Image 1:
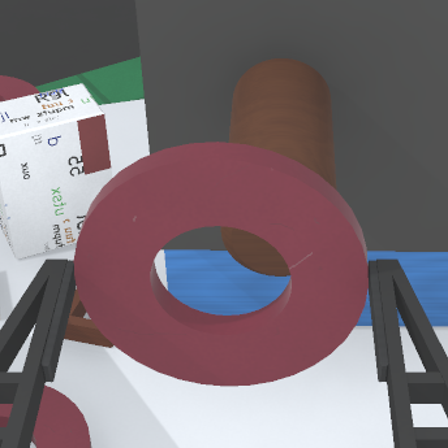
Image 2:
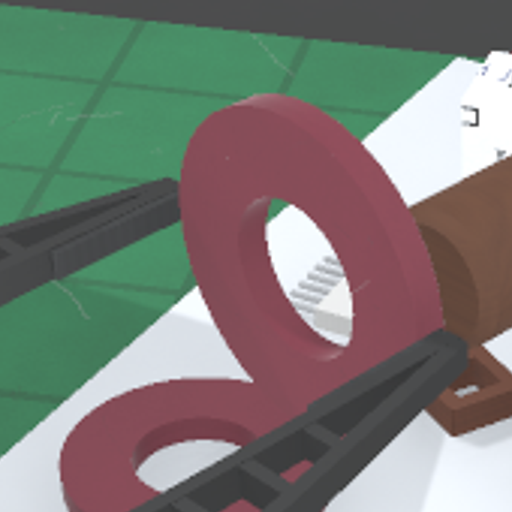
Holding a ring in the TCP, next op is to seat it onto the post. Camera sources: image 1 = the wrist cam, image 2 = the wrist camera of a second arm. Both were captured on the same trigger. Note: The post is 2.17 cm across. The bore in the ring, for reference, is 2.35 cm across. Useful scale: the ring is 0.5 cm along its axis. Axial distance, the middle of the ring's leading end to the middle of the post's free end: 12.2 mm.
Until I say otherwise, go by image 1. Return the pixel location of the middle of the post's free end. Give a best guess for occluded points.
(279, 238)
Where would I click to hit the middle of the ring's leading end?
(223, 263)
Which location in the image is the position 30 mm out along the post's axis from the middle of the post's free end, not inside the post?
(278, 353)
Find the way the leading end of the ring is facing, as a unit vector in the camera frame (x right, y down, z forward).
[0.04, -0.62, 0.78]
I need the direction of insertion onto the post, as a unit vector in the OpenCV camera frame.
[0.01, -0.63, 0.78]
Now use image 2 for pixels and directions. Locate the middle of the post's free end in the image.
(433, 283)
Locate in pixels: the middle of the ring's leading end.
(322, 266)
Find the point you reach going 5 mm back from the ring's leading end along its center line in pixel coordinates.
(295, 279)
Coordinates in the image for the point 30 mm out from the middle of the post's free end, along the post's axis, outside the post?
(275, 369)
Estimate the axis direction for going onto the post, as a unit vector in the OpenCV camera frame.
[0.65, -0.49, 0.57]
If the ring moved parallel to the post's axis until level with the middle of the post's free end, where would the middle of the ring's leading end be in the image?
(385, 233)
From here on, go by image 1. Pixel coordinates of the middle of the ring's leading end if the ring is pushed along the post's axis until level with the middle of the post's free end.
(227, 220)
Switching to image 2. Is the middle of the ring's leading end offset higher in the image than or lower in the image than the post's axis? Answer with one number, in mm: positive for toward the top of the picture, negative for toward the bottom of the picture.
9
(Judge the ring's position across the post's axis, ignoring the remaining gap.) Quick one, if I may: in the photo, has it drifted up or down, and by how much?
Up, 9 mm
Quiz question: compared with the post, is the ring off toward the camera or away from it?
Away from it
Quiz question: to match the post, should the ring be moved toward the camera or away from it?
Toward it
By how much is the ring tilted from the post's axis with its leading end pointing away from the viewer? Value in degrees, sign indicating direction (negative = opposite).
-1
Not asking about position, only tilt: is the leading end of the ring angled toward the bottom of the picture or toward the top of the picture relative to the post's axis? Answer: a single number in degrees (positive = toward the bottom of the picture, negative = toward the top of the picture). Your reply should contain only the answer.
1
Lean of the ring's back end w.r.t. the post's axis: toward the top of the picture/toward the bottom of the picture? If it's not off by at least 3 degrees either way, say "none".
none
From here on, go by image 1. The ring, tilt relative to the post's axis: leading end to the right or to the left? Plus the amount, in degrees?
right, 1 degree
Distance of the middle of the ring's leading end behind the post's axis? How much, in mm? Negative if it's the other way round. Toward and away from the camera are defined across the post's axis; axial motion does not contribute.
-3
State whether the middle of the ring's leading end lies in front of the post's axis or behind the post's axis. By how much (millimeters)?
in front, 3 mm
